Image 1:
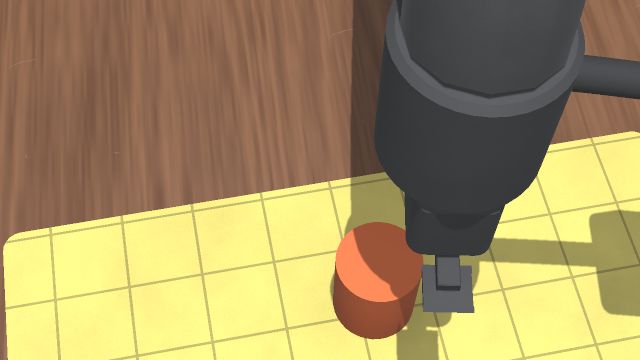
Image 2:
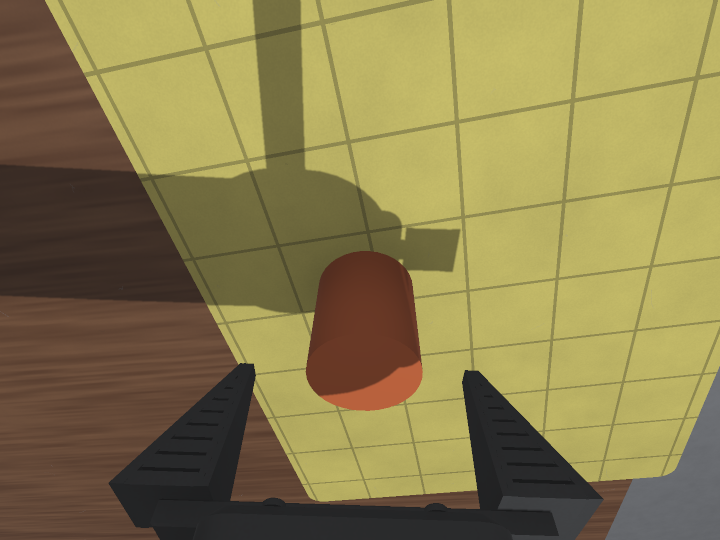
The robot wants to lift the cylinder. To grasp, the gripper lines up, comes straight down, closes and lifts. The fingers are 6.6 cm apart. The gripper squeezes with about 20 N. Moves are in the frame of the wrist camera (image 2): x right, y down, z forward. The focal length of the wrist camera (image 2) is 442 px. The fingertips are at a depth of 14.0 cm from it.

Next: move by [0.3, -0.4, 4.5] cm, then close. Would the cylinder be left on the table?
No
